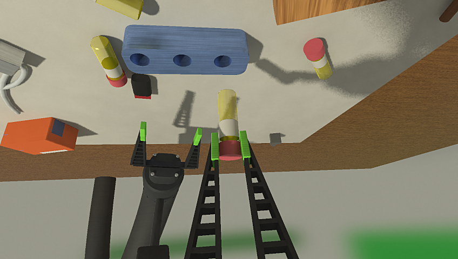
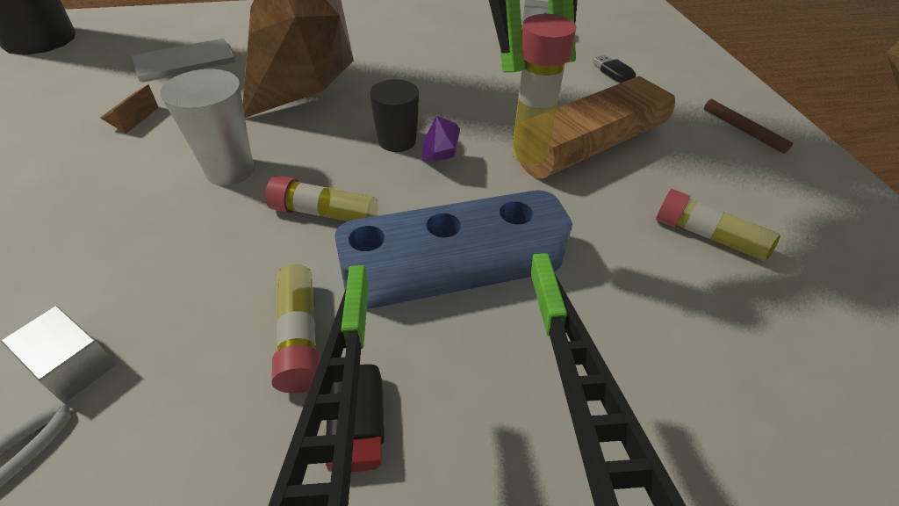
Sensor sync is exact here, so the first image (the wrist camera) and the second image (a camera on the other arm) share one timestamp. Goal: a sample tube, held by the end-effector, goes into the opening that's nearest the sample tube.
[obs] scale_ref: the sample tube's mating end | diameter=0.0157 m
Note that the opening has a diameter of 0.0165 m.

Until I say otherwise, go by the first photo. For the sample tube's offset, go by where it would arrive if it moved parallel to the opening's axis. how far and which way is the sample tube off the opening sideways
1.5 mm right
